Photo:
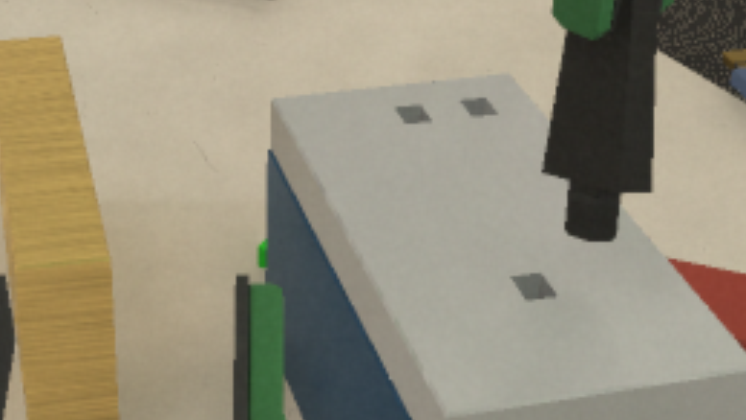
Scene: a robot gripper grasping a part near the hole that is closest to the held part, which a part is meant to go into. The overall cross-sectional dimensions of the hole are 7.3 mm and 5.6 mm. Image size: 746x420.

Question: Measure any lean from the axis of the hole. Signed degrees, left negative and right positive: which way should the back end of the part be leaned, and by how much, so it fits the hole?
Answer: +2.0°

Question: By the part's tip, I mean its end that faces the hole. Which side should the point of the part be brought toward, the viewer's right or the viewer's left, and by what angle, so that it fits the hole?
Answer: The viewer's left, 2.0°

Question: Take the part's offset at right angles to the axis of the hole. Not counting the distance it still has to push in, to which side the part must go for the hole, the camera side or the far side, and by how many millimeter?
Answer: To the camera side, 4.7 mm.

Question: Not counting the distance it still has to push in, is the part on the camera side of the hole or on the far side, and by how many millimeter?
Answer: On the far side, 4.7 mm.

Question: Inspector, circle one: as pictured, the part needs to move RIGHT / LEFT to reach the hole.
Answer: Left

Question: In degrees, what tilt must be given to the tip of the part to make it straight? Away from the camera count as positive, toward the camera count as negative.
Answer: +21.1°

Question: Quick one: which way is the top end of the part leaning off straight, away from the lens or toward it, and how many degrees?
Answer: Away from the lens, 21.1°
